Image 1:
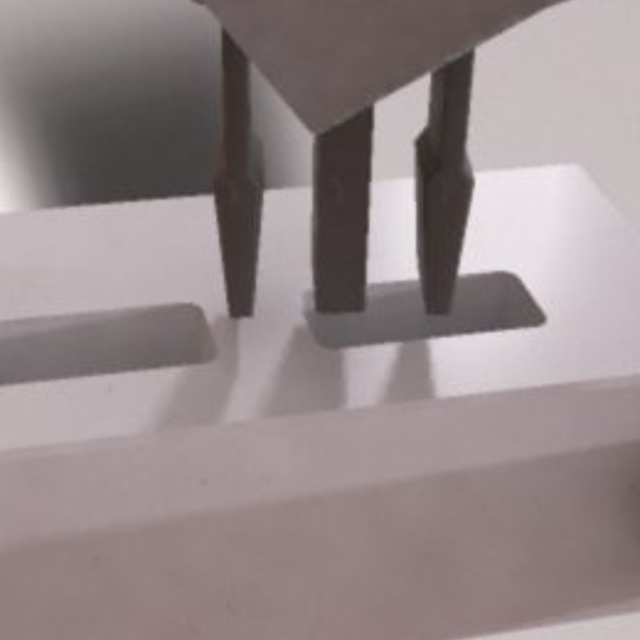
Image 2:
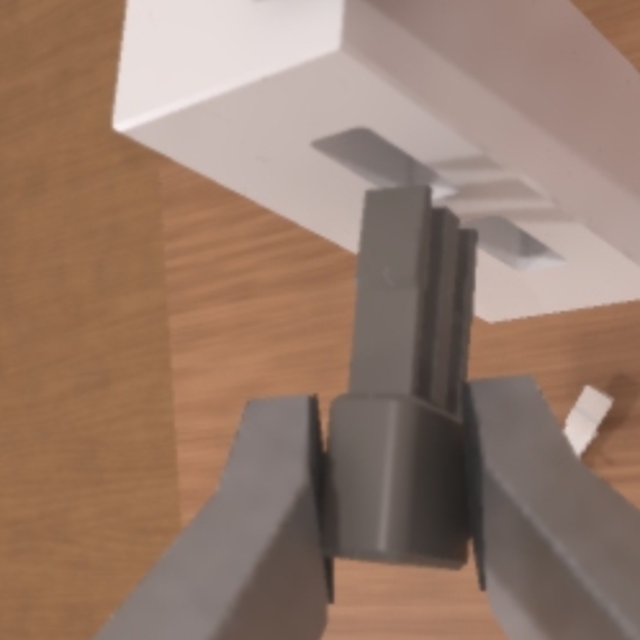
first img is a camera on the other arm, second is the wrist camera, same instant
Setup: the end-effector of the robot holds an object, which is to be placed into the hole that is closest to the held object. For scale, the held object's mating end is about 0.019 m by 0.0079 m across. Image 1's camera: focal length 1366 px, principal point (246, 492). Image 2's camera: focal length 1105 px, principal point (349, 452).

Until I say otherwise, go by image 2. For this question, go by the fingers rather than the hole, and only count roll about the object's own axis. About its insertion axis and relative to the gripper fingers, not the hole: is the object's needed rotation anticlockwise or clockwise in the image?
clockwise
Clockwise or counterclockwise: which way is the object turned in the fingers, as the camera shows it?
counterclockwise
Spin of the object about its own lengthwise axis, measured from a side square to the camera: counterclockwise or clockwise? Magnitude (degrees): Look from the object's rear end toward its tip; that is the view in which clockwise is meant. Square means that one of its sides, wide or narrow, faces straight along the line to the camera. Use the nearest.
24 deg counterclockwise
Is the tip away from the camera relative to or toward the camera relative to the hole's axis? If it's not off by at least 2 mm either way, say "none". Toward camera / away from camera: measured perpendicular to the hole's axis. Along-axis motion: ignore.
away
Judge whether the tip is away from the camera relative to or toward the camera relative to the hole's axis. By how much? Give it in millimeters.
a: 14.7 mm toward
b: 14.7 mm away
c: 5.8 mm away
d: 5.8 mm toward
c
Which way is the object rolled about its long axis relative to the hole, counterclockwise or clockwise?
clockwise
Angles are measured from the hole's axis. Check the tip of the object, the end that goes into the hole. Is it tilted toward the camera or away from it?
Toward the camera
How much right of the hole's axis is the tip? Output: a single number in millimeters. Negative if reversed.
4.6
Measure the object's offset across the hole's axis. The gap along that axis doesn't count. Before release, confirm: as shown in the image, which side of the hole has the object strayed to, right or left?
Right
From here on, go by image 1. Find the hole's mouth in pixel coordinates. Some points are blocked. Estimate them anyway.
(421, 308)
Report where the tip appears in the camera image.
(337, 289)
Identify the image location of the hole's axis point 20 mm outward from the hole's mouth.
(455, 75)
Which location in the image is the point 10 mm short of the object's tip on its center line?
(340, 173)
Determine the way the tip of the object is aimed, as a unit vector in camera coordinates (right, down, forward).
[0.01, 0.77, 0.64]
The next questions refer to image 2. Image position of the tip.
(423, 212)
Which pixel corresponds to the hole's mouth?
(387, 168)
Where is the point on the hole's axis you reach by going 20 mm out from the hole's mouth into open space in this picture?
(375, 333)
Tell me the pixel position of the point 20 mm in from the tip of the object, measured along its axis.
(410, 374)
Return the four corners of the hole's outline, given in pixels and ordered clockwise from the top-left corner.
(304, 143), (363, 124), (464, 191), (407, 205)
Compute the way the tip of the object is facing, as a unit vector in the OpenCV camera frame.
[0.09, -0.99, 0.12]
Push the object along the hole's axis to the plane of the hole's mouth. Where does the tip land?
(425, 191)
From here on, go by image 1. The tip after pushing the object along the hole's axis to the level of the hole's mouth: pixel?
(334, 318)
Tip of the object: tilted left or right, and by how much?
Right by 3°
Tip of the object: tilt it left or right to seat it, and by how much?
Left by 3°
